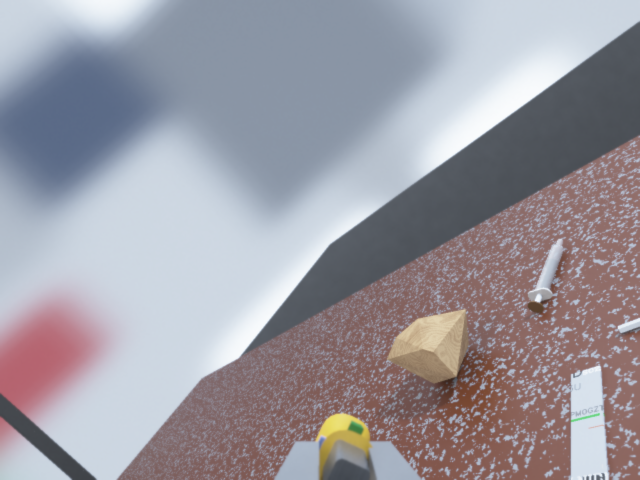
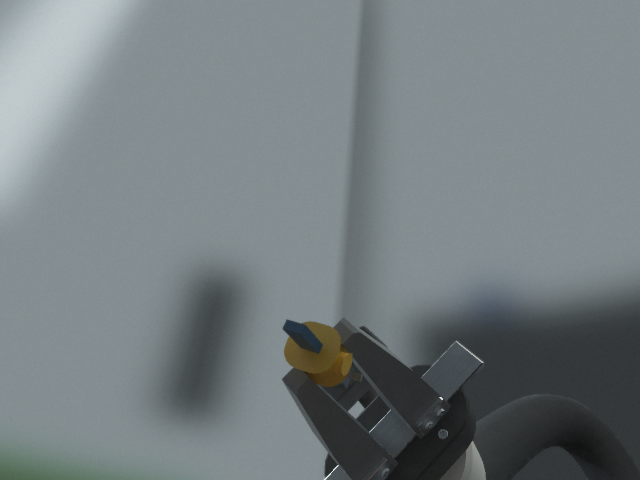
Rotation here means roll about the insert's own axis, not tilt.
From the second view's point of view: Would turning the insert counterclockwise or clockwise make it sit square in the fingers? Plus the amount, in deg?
Clockwise, 25 degrees
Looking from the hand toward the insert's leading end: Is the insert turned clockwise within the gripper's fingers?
Yes
